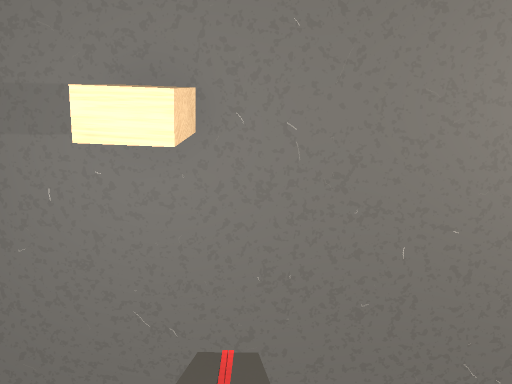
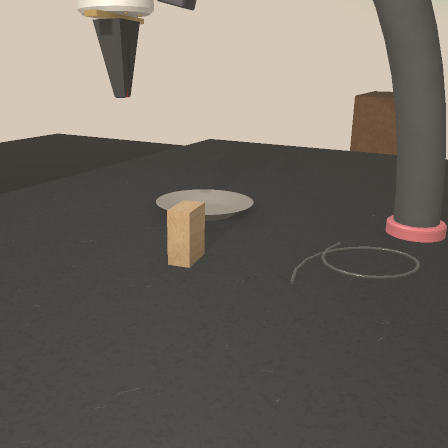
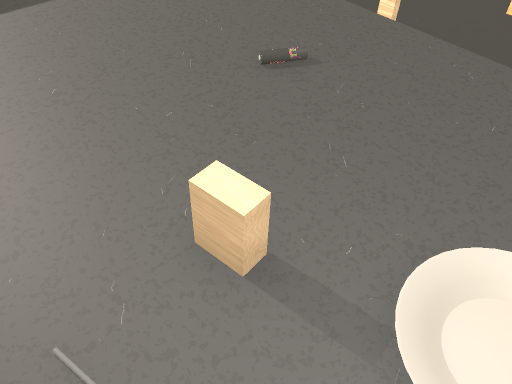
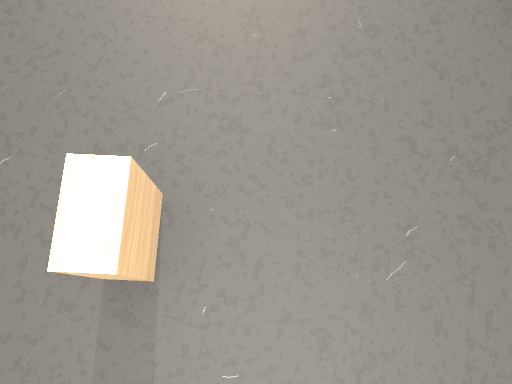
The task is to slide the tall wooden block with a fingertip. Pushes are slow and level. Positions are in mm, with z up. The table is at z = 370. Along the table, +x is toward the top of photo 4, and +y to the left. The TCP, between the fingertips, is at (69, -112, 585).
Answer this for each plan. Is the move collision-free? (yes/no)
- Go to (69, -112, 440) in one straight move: yes
